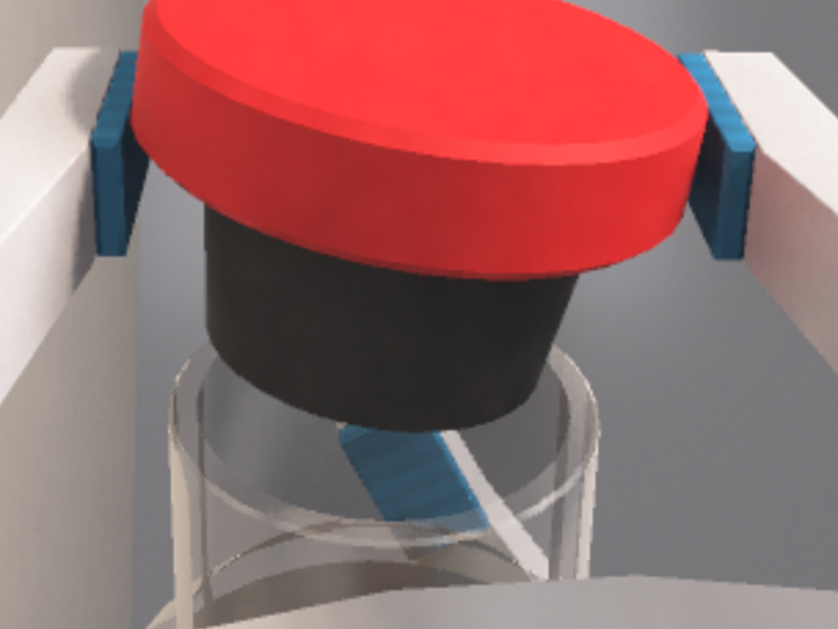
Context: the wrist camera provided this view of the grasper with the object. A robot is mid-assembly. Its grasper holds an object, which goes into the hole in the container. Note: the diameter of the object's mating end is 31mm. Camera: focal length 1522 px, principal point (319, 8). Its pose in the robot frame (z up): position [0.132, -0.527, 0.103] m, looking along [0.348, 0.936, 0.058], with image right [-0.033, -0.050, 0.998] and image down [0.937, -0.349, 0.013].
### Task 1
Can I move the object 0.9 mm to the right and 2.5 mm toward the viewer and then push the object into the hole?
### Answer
Not yet. That move goes the wrong way. Tilt the object's rear end 8.2° to the left and 3.8° toward the viewer, pivoting on its leading end. Move the object 0.9 mm to the right and 2.5 mm away from the viewer. Then guide it straight in.
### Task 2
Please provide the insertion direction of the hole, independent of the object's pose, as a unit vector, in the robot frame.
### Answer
[1.00, 0.00, 0.03]
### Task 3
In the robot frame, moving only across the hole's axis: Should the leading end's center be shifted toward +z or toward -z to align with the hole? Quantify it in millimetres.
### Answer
1.2 mm +z
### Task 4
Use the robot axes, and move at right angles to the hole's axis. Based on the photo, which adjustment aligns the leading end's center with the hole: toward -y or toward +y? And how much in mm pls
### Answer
2.4 mm +y
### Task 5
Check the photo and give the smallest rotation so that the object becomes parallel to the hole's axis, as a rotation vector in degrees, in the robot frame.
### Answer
[0, -8, 3]
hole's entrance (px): (382, 398)
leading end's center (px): (372, 336)
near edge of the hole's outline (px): (381, 521)
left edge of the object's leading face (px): (206, 310)
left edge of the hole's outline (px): (198, 392)
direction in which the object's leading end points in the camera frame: [-0.15, 0.95, 0.29]
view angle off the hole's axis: 55.2°
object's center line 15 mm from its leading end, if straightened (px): (375, 170)
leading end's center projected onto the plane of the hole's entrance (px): (371, 415)
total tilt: 9.0°
